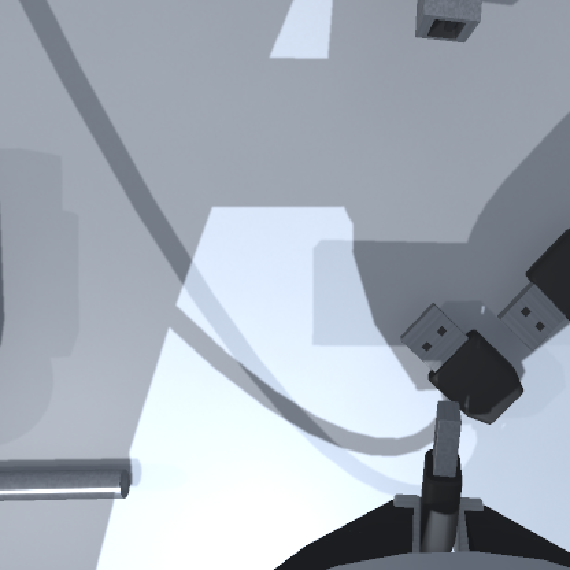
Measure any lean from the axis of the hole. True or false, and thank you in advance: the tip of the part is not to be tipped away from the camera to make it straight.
False
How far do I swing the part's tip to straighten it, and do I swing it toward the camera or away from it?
2°, away from the camera
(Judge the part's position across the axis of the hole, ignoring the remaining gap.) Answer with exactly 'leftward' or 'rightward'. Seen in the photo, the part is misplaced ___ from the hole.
rightward
